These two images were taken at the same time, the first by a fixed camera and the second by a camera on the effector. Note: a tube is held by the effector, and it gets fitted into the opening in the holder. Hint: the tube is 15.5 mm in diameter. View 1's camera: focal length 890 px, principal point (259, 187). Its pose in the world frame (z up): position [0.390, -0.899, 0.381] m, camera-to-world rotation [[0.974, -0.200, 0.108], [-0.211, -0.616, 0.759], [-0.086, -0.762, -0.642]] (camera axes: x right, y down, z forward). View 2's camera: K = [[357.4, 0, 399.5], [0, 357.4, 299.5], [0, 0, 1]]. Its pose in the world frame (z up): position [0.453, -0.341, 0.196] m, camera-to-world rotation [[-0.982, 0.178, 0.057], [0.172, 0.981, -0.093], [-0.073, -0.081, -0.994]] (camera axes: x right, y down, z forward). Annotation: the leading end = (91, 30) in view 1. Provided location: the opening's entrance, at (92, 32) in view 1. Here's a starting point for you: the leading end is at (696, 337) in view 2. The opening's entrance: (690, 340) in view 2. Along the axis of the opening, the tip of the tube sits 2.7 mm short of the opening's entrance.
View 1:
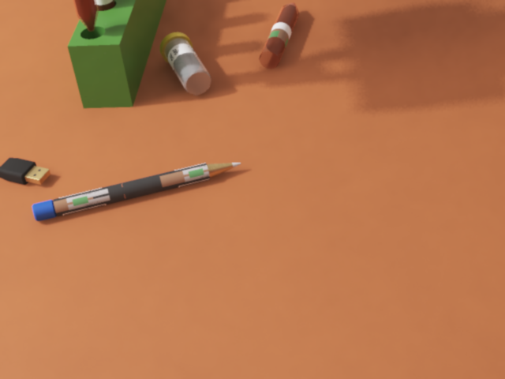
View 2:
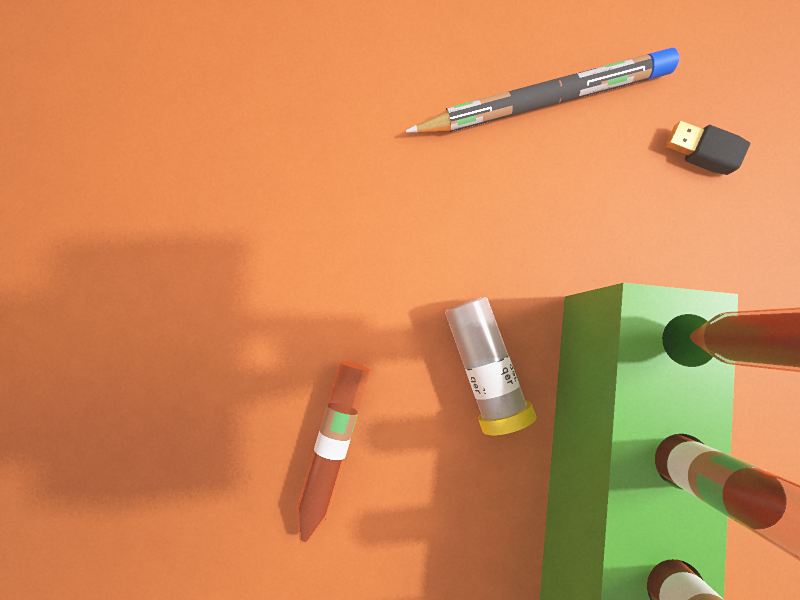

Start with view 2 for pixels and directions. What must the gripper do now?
Shift the tube 0.0011 m down in the image. Then guide it straight in.
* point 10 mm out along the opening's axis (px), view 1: (89, 20)
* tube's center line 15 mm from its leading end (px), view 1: (87, 11)
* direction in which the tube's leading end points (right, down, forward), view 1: [0.09, 0.76, 0.64]
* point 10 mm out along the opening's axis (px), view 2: (713, 341)
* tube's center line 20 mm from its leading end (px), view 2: (750, 338)
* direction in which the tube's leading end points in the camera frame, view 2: [0.07, 0.08, 0.99]
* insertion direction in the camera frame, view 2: [0.07, 0.08, 0.99]
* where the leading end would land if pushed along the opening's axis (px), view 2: (690, 337)
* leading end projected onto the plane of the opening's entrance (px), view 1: (92, 33)
